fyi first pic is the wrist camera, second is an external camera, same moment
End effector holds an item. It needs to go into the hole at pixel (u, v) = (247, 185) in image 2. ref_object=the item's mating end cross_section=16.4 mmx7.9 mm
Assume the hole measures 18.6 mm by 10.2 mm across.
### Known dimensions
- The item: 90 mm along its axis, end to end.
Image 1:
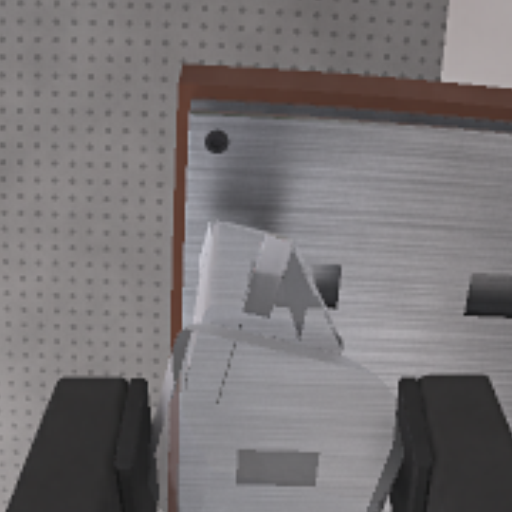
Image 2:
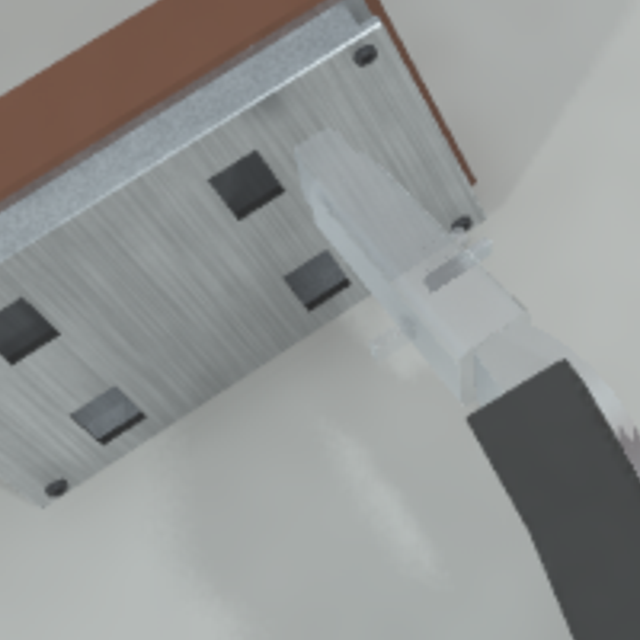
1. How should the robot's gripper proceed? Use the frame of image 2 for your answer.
Tilt the item's rear end 6 degrees left, pivoting on its tip. Turn it 13 degrees counterclockwise, as seen from its rear end. Move the item 12.4 mm left and 10.6 mm away from the camera. Then slide it straight in.

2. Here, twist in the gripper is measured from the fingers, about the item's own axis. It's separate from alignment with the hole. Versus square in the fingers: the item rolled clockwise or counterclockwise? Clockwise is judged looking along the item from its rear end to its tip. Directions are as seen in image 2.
Clockwise
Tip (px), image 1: (246, 245)
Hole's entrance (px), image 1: (294, 285)
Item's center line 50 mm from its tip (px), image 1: (262, 359)
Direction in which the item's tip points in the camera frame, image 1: [-0.08, -0.42, 0.91]
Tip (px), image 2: (313, 158)
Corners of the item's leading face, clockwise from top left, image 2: (294, 147), (326, 127), (332, 169), (301, 189)
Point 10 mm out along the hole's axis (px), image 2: (275, 225)
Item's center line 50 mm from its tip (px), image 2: (488, 351)
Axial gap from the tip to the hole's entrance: 8.7 mm
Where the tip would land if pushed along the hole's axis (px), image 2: (289, 123)
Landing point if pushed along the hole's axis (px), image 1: (246, 227)

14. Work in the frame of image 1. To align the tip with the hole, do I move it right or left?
Right

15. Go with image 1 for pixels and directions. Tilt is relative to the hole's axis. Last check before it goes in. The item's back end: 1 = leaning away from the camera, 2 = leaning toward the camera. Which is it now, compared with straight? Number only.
2
